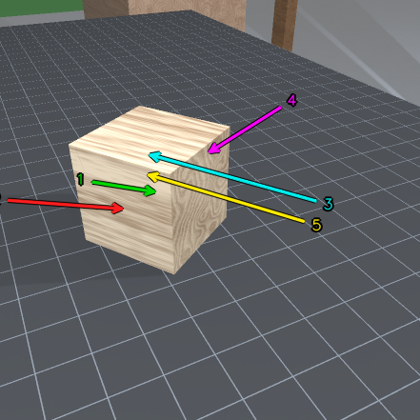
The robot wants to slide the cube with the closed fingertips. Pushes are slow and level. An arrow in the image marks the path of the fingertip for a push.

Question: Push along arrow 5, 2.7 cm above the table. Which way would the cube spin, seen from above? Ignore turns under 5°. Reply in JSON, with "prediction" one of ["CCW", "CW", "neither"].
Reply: {"prediction": "neither"}
